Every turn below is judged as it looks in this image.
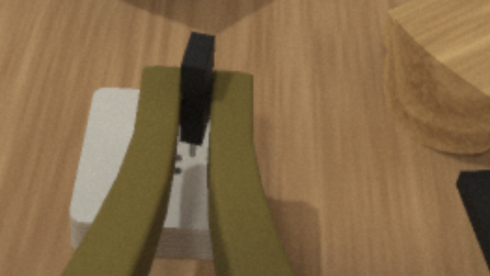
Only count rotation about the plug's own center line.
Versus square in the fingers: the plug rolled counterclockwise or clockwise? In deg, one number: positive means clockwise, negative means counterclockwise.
10
